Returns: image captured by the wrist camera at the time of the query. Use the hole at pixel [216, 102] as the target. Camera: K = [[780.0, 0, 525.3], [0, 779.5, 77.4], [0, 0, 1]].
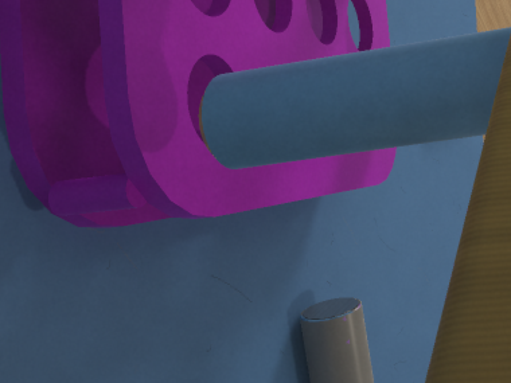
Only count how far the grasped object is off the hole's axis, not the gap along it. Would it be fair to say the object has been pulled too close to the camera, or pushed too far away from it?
pulled
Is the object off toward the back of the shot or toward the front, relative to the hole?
Toward the front
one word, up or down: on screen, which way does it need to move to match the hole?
up
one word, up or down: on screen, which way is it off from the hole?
down
